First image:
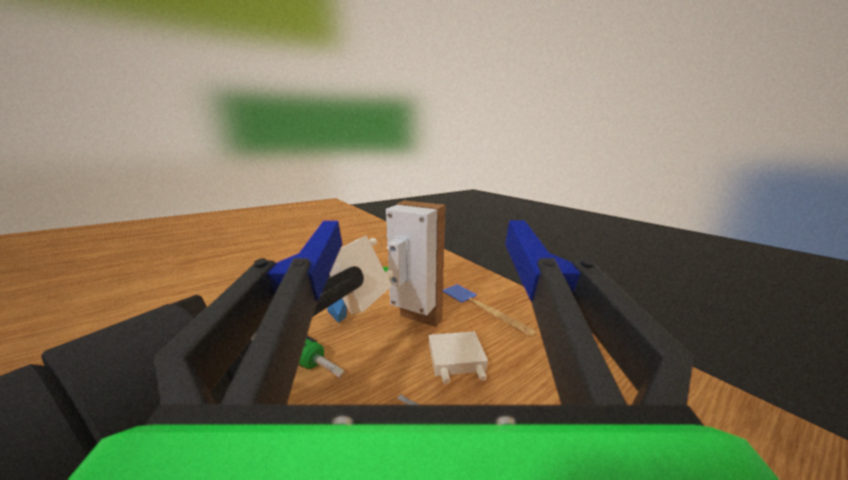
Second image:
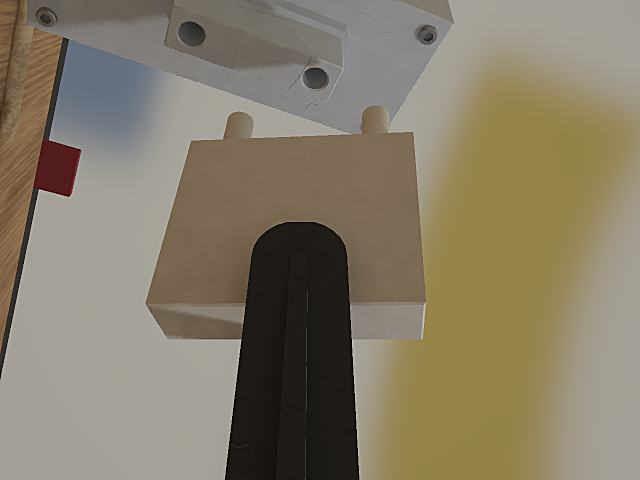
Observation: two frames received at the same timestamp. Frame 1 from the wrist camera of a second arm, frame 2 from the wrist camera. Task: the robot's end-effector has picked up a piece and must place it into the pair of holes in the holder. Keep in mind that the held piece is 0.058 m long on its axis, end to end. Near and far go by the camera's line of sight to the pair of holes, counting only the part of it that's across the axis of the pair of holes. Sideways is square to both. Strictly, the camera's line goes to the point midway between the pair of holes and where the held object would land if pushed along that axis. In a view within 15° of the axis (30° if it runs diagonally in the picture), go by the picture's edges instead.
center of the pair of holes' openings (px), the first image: (393, 265)
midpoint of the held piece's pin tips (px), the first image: (382, 257)
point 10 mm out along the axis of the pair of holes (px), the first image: (387, 268)
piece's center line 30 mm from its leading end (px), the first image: (363, 270)
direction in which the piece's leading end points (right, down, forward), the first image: [0.41, -0.32, 0.86]
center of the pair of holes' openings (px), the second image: (255, 57)
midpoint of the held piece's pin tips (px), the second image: (307, 117)
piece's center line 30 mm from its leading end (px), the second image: (298, 209)
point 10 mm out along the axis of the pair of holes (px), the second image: (251, 80)
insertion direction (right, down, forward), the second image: [0.02, -0.76, 0.65]
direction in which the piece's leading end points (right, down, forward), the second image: [0.05, -0.78, 0.62]
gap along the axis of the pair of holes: 17 mm
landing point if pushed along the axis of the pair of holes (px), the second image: (309, 76)
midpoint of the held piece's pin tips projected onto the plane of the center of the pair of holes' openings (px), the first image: (392, 251)
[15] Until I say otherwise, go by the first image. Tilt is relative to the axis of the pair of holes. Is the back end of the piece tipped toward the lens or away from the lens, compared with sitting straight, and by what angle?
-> Toward the lens, 2°
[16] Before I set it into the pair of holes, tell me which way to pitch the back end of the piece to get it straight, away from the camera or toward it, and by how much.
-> Away from the camera by 2°
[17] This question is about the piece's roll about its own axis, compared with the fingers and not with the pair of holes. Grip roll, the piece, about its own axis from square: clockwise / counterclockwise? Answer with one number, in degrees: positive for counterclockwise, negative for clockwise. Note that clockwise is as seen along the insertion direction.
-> +5
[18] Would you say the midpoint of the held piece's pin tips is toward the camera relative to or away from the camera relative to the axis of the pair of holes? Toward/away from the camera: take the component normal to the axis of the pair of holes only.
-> toward
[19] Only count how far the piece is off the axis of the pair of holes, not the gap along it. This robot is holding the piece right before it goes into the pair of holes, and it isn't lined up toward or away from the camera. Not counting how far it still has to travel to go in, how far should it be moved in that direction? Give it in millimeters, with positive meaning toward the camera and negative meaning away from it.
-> -9 mm
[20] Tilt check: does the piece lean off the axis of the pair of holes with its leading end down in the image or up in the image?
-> up
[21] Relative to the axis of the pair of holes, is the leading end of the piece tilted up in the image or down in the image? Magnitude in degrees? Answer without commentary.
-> up, 3°
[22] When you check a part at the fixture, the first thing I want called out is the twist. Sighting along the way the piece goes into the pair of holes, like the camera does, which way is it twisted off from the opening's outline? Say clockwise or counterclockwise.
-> counterclockwise
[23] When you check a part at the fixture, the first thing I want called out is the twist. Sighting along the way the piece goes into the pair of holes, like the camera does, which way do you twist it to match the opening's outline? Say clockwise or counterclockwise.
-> clockwise
